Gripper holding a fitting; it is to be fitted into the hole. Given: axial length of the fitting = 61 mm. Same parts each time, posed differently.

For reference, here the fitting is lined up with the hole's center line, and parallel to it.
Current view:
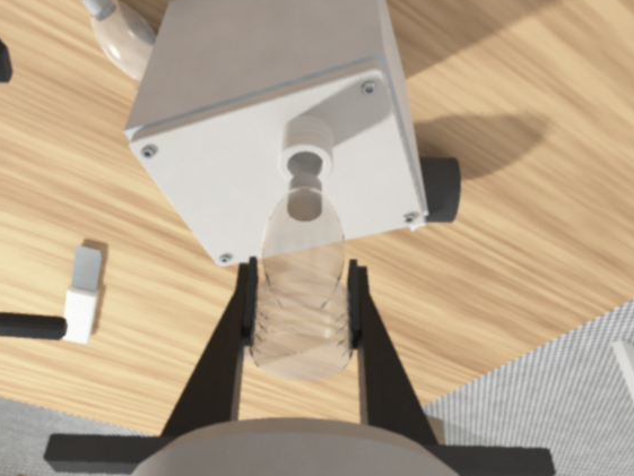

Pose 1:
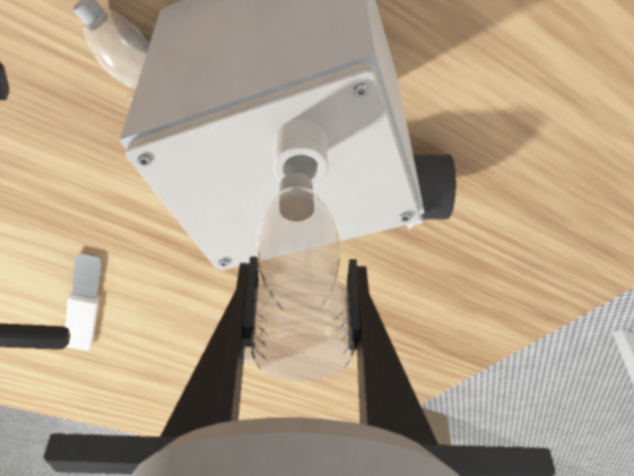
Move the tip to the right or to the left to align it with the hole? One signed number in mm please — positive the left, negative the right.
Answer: -1.7
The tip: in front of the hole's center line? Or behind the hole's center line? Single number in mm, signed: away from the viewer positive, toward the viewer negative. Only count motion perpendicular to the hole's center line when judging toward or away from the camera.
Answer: -1.9
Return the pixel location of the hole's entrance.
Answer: [301, 169]
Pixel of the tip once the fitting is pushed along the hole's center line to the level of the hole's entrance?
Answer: [295, 164]
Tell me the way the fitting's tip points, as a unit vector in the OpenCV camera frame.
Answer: [-0.03, -0.77, 0.64]

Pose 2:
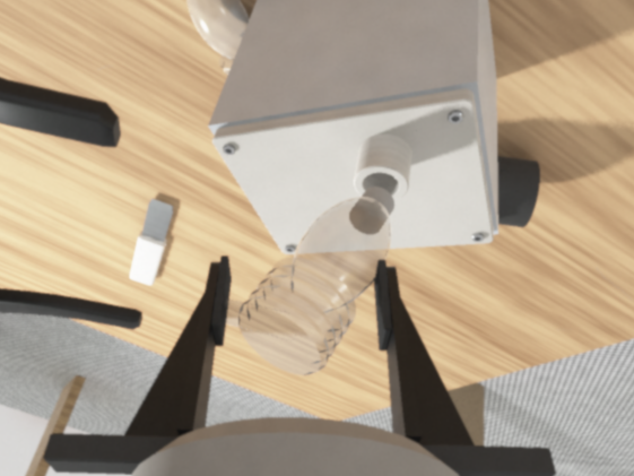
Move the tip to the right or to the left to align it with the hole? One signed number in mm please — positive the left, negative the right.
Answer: 0.2
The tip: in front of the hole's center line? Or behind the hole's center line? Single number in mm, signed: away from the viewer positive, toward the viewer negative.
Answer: -4.0
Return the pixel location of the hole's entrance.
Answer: [380, 185]
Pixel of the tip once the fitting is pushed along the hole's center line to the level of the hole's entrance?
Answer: [382, 177]
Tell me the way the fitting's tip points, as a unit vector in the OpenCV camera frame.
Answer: [0.49, -0.62, 0.60]

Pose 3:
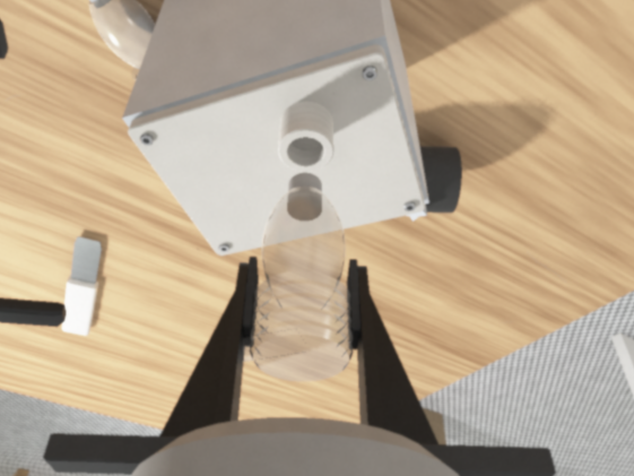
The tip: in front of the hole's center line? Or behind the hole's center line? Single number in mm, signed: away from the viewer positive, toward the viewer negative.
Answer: 3.4
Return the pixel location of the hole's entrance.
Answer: [305, 152]
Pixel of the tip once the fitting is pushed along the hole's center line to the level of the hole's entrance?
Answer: [305, 160]
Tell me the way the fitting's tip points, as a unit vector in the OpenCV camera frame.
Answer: [0.03, -0.77, 0.63]

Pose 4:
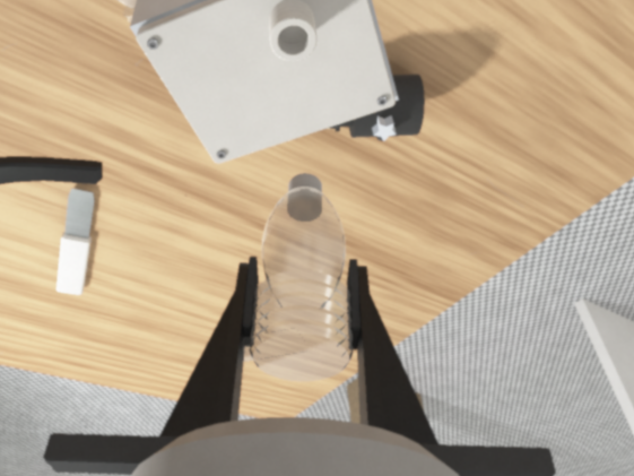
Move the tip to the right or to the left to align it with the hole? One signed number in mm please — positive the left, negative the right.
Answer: -1.1
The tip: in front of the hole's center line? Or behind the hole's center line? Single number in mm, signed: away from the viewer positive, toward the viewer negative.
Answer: 9.6
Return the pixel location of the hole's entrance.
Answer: [293, 40]
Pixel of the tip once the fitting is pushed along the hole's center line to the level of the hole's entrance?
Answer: [293, 63]
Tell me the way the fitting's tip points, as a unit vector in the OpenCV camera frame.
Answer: [0.03, -0.77, 0.64]

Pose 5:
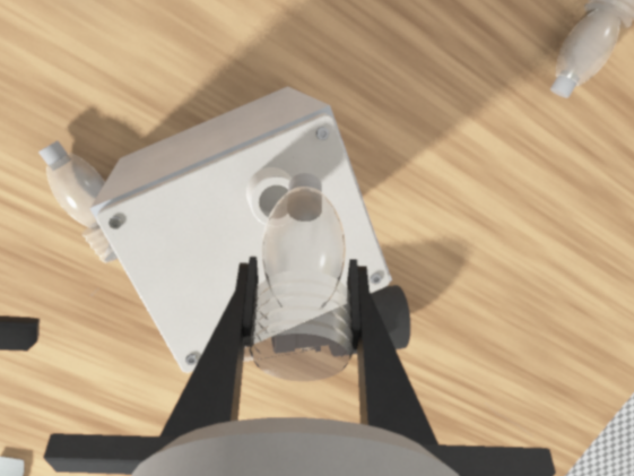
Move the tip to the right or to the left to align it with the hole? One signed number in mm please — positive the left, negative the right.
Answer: 7.1
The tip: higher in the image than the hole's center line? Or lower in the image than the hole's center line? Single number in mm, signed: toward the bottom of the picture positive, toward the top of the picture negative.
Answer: -8.8
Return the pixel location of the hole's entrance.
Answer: [276, 201]
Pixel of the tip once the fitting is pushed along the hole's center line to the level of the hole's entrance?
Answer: [297, 175]
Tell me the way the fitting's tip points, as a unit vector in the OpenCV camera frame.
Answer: [0.03, -0.77, 0.64]

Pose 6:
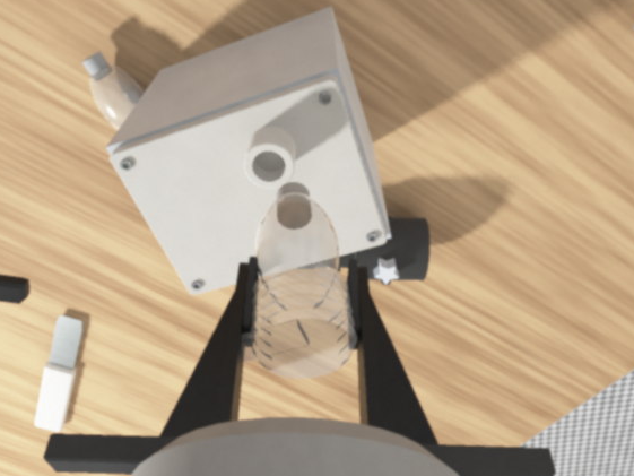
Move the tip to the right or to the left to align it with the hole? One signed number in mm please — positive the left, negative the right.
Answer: 8.8
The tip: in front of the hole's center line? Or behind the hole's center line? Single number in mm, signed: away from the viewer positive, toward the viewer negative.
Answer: -2.2
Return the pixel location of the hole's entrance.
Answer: [269, 166]
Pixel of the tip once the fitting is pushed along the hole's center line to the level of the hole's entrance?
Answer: [294, 163]
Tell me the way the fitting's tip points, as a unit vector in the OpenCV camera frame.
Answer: [-0.05, -0.68, 0.73]

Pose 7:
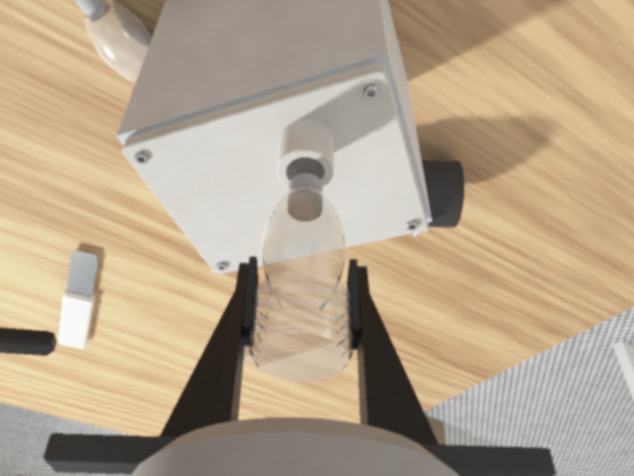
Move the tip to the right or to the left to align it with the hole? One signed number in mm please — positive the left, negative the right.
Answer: 0.2
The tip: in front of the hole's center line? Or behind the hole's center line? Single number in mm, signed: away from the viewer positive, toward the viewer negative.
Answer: 3.5
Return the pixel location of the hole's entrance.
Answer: [305, 172]
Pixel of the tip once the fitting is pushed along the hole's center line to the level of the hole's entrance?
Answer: [305, 180]
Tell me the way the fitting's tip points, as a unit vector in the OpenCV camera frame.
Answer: [0.03, -0.77, 0.64]
